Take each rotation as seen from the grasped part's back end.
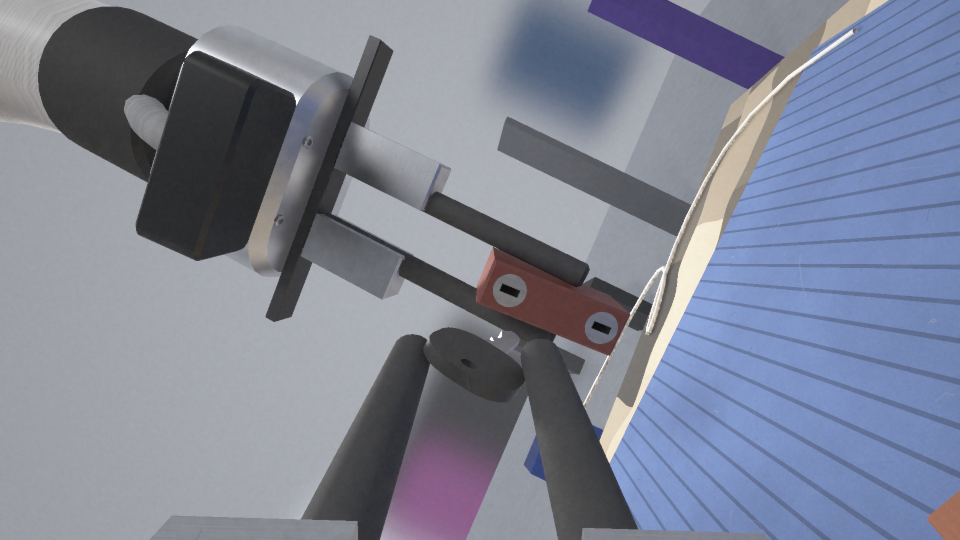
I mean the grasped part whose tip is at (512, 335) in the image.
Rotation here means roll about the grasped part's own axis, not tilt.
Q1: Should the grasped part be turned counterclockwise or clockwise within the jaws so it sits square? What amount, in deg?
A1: Counterclockwise, 26°
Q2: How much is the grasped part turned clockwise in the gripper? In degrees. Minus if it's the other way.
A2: 26
